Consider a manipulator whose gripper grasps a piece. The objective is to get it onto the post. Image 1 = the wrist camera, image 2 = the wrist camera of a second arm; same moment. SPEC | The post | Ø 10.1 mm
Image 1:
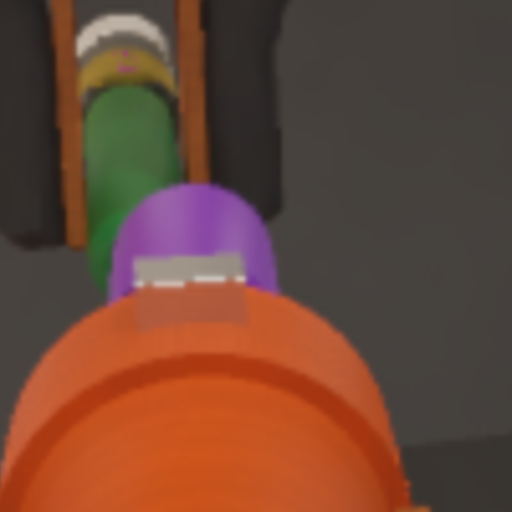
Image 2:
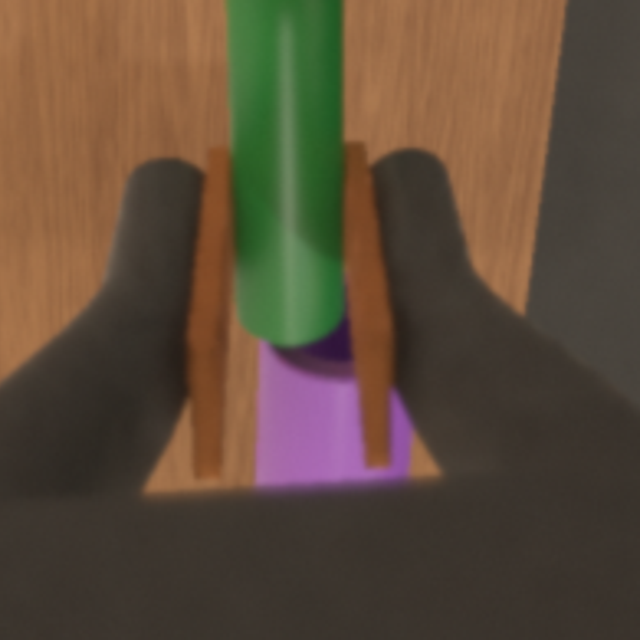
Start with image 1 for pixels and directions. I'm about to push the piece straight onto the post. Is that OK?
No. Tilt the piece's tail end 3° right, pivoting on its leading end. Move the piece 4.7 mm left. Then push it straight on.
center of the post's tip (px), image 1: [142, 262]
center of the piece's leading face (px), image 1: [192, 259]
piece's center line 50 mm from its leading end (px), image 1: [201, 491]
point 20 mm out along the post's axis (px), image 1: [151, 341]
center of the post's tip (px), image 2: [290, 319]
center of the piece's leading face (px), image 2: [340, 322]
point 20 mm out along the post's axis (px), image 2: [293, 485]
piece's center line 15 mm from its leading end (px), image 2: [333, 449]
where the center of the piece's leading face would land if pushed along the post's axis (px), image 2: [340, 317]
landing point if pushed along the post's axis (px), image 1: [192, 257]
